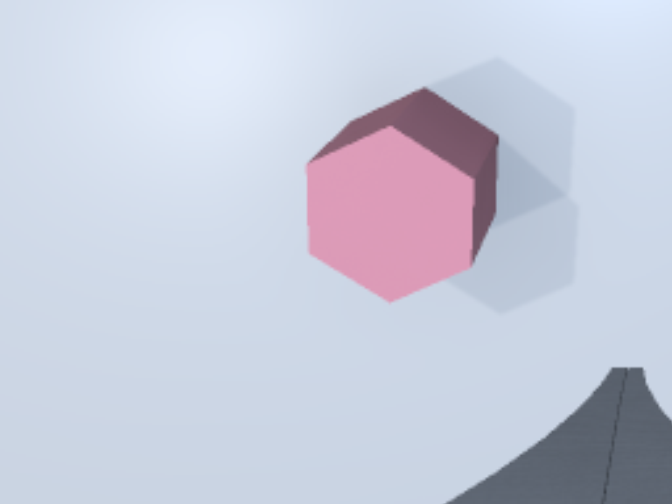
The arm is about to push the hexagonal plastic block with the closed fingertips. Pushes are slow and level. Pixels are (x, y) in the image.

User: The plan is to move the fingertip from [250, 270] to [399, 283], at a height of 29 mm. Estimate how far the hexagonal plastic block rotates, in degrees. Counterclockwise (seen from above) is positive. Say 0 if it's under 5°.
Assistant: 32
